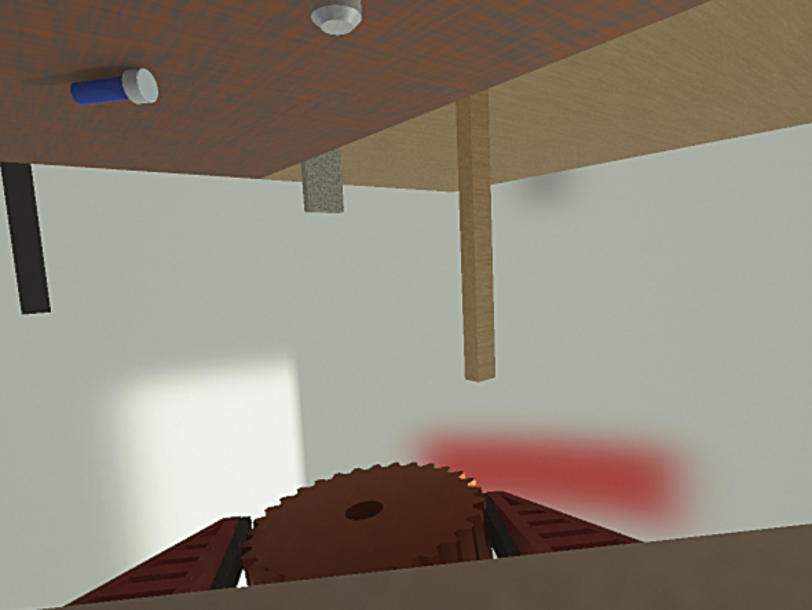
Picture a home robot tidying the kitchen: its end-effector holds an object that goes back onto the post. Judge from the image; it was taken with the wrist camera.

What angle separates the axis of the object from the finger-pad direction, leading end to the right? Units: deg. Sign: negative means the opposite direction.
-7
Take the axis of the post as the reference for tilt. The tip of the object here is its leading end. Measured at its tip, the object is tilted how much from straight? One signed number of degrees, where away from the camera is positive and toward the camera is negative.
+3°
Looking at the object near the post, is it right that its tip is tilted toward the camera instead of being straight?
No
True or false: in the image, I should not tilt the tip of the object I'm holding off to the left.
True
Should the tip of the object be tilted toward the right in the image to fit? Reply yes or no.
yes
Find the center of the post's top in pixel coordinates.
(337, 27)
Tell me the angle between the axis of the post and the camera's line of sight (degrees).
66
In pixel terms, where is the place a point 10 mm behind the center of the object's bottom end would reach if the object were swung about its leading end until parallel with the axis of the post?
(366, 552)
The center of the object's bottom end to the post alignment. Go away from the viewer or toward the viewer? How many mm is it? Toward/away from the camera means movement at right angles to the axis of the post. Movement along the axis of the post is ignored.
23.3 mm toward
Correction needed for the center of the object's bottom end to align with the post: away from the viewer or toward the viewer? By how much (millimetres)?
23.3 mm toward
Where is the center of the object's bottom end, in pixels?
(364, 510)
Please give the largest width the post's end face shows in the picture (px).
32
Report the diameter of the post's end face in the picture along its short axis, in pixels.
15
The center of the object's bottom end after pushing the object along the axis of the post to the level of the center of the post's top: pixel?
(338, 82)
